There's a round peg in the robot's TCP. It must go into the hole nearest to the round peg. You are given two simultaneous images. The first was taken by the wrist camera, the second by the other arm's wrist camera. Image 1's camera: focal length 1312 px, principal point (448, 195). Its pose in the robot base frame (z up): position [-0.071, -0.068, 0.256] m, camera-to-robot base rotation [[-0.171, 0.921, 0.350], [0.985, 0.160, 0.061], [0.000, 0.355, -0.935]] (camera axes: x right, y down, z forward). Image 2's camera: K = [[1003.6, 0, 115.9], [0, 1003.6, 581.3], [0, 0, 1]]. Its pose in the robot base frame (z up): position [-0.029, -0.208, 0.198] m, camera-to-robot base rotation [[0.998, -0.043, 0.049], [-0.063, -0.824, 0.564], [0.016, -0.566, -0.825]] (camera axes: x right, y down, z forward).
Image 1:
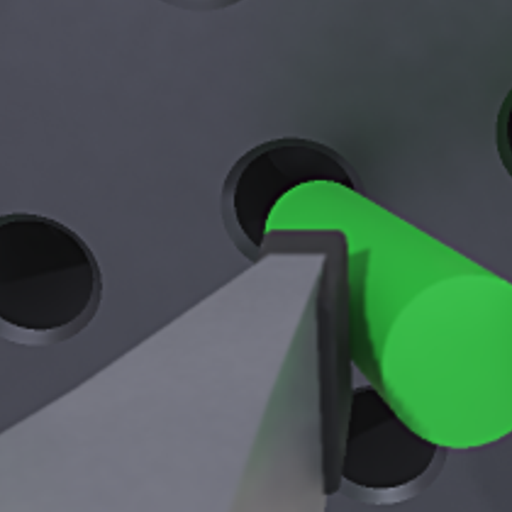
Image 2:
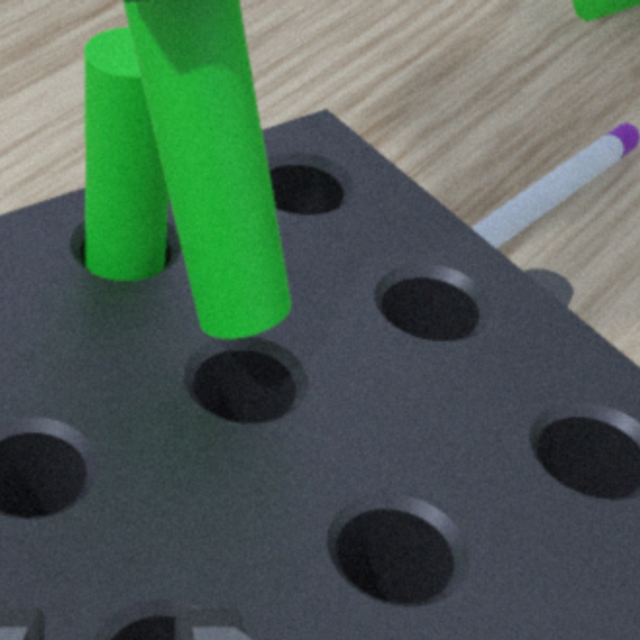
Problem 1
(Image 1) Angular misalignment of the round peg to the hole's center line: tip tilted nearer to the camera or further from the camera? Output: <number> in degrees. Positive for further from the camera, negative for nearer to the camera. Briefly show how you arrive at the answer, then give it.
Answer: Tip at (319, 235)
50 mm back along its center line: (405, 308)
If it were straight, that would be at (277, 414)
The difference has a component of 120.0 px nearer to the camera
At about 8.31 px/mm, that's 120.0 / 8.31 = 14.4 mm
Its tail end leans asin(14.4 / 50) = 17° that way, so its tip points further from the camera
Final answer: +17

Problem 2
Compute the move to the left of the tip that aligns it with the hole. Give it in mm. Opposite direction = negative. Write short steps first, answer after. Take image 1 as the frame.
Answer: Tip at (319, 235), hole at (294, 208)
Gap along the axis ≈ 10.8 mm
Pushed straight in, it lands at (326, 208)
Its miss has a component of 31.0 px to the right
Scale that way ≈ 6.66 px/mm
Offset = 31.0 / 6.66 = 4.7 mm
Final answer: +4.7

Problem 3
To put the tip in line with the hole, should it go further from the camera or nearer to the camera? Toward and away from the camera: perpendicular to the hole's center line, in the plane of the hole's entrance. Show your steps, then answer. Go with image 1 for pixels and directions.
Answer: Image 1: tip at (319, 235), hole at (294, 208)
Image 2: tip at (244, 313), hole at (245, 378)
Let g be the gap along the axis, d the offset away from image 1's camera, and s the offset to the right in image 1
s ≈ 4.7 mm
In image 1 it looks 2.7 mm out along the axis: 0.38 g + 0.92 d - 0.03 s = 2.7
In image 2 it looks 10.9 mm out along the axis: 0.73 g + 0.1 d + 0.68 s = 10.9
Solving: g = 10.7 mm, d = -1.3 mm
Final answer: Further

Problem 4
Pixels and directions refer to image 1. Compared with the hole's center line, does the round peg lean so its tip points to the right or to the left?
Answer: Left
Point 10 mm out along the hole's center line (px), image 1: (286, 233)
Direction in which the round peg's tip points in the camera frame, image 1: [-0.28, -0.13, 0.95]
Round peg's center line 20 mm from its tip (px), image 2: (222, 202)
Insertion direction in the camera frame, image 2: [-0.02, 0.57, 0.82]
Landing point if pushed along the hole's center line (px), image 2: (237, 359)
